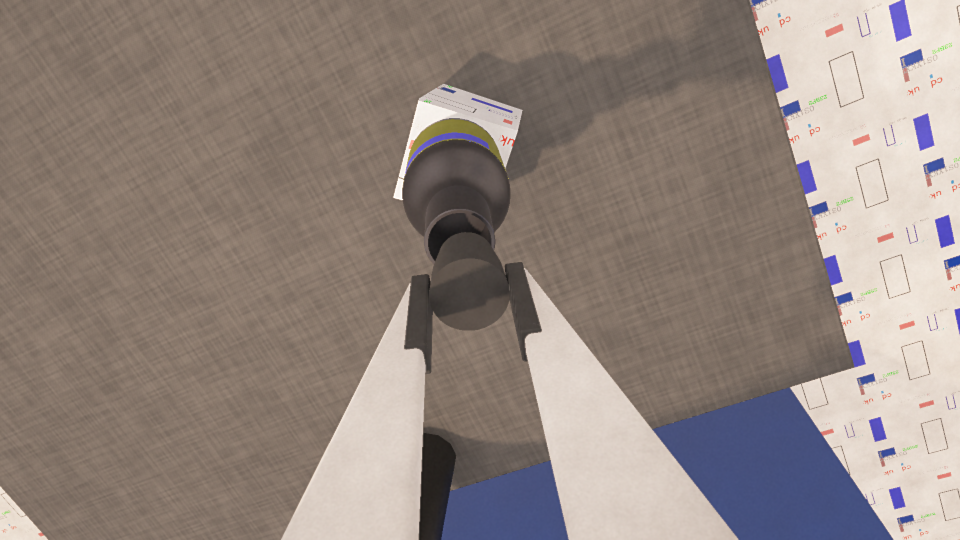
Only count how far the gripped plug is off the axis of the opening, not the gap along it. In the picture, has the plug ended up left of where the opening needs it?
No
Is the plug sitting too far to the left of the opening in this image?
No
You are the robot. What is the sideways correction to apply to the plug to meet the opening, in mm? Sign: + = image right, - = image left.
-1.9 mm
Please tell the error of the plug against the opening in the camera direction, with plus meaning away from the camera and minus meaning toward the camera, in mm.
-0.9 mm
